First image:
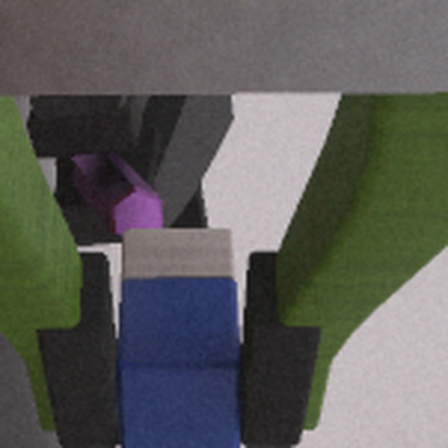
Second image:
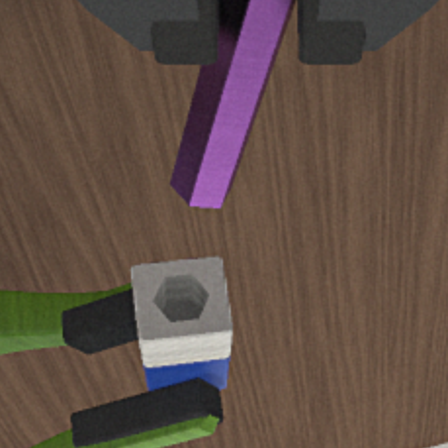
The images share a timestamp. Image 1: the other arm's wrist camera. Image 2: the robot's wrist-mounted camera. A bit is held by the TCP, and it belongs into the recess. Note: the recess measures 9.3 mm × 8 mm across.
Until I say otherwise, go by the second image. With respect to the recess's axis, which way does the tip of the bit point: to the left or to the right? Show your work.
Tip at [199, 189]
20 mm back along its center line: [237, 66]
If it were straight, that would be at [200, 97]
The difference has a component of 37.8 px to the right
At about 8.46 px/mm, that's 37.8 / 8.46 = 4.5 mm
Its rear end leans asin(4.5 / 20) = 13° that way, so its tip points to the left
Answer: Left

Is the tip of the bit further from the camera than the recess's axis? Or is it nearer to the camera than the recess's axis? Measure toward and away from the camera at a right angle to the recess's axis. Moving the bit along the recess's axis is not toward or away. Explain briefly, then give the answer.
The second image: tip at [199, 189], recess at [181, 297]
The first image: tip at [137, 217], recess at [178, 279]
Let g be the gap along the axis, d the offset away from the second image's camera, and s the offset to the right in the second image
s ≈ 2.9 mm
In the second image it looks 14.8 mm out along the axis: 0.41 g + 0.91 d - 0.02 s = 14.8
In the first image it looks 8.7 mm out along the axis: 0.53 g - 0.1 d - 0.84 s = 8.7
Solving: g = 22.2 mm, d = 6.3 mm
Answer: Further

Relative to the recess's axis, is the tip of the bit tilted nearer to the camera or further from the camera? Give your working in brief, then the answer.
Tip at [199, 189]
20 mm back along its center line: [237, 66]
If it were straight, that would be at [200, 97]
The difference has a component of 37.9 px further from the camera
At about 7.17 px/mm, that's 37.9 / 7.17 = 5.3 mm
Its rear end leans asin(5.3 / 20) = 15° that way, so its tip points nearer to the camera
Answer: Nearer

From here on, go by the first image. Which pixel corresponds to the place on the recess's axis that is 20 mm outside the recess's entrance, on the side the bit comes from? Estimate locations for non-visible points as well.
[178, 202]

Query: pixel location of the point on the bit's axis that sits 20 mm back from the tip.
[110, 186]

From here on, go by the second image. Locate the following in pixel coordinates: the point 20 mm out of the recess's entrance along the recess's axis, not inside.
[179, 238]

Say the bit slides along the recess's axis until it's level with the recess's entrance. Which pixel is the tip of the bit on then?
[199, 262]

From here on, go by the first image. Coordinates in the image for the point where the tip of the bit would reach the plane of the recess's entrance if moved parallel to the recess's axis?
[134, 303]
